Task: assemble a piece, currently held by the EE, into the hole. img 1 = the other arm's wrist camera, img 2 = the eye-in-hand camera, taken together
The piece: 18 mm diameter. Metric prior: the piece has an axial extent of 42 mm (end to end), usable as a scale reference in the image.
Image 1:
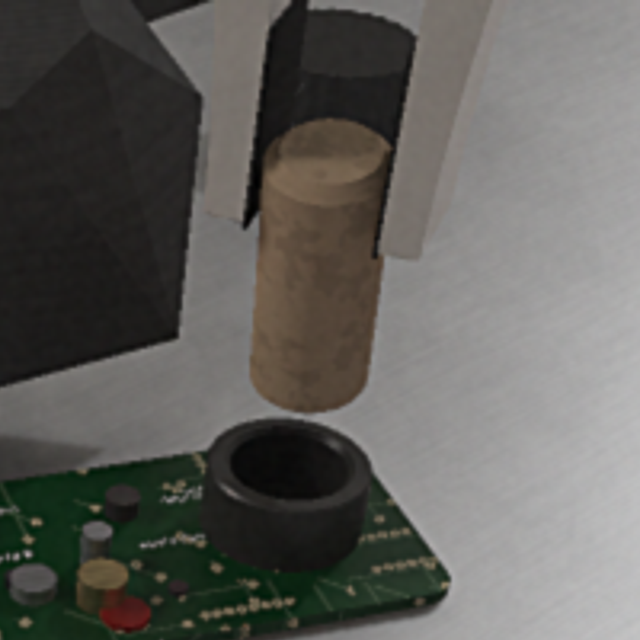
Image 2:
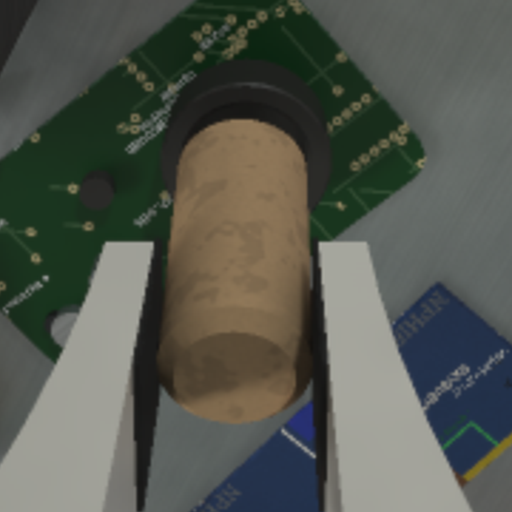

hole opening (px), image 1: (289, 462)
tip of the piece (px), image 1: (307, 381)
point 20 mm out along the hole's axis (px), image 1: (308, 350)
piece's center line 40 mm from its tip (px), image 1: (329, 164)
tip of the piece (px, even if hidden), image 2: (242, 165)
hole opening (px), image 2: (246, 164)
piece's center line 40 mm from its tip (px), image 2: (235, 364)
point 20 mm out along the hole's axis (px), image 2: (244, 221)
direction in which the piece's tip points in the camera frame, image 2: [-0.01, -0.50, 0.87]
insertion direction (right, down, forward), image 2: [-0.01, -0.31, 0.95]
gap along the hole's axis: 12 mm
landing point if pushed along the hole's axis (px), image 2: (244, 134)
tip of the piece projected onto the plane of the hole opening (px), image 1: (297, 446)

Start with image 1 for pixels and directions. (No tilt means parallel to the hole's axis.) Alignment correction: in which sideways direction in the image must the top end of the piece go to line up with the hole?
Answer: Right

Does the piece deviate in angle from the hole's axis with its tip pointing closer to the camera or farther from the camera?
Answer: farther

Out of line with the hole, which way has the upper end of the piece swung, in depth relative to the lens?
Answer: Toward the lens

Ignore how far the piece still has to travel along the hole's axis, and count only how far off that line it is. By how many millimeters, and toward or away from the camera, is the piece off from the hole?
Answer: 5 mm away from the camera.

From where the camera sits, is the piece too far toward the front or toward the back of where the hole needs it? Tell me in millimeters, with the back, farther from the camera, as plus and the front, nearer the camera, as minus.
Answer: +5 mm

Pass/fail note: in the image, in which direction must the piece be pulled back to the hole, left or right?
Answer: Left

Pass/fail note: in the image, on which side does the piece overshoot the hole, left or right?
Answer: Right
